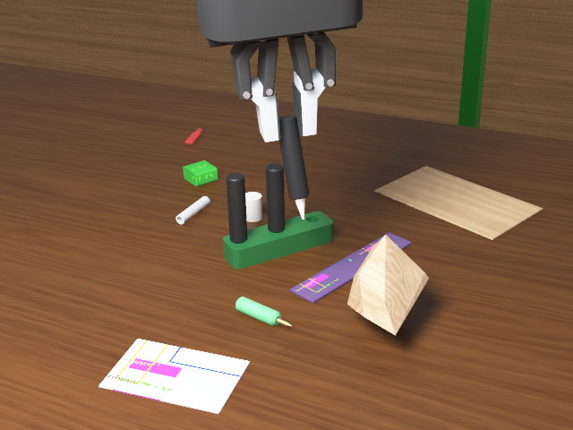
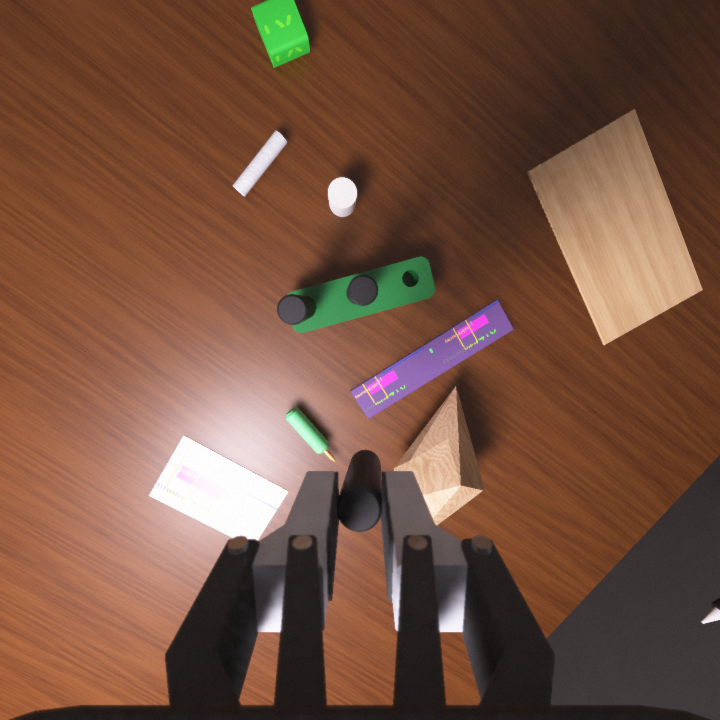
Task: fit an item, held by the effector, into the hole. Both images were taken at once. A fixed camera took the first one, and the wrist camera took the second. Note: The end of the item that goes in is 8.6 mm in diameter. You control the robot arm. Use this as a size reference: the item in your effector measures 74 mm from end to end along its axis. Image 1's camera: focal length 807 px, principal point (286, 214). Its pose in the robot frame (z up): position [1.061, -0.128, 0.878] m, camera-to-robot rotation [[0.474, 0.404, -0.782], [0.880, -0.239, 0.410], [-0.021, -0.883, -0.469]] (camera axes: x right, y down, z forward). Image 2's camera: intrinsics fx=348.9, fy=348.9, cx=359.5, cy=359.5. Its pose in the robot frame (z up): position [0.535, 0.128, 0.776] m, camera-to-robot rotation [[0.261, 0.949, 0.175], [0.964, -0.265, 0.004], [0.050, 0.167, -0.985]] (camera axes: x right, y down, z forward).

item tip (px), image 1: (303, 219)
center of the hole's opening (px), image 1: (312, 219)
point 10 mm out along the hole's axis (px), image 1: (312, 209)
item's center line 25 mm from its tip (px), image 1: (297, 185)
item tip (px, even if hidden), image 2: (366, 457)
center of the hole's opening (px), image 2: (410, 278)
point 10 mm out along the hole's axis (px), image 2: (413, 277)
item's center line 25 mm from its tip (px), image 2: (364, 469)
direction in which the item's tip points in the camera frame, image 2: [0.05, 0.06, 1.00]
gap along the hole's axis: 54.2 mm
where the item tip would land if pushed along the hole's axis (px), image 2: (361, 421)
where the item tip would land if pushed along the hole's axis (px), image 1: (304, 282)
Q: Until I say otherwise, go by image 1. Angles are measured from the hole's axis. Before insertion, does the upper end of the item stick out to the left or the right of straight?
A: left
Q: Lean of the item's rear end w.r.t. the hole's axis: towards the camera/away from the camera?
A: away
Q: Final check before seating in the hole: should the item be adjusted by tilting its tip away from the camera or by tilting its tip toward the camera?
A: It should be adjusted by tilting its tip 11° away from the camera.
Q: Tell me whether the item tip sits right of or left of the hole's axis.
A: left
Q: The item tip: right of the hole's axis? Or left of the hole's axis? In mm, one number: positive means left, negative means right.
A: 7.2
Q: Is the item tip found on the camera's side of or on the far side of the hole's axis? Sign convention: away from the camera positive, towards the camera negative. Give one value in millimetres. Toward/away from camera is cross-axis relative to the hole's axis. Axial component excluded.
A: -99.9
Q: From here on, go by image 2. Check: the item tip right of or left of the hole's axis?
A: left
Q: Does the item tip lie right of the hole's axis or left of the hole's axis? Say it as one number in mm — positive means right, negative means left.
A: -31.5
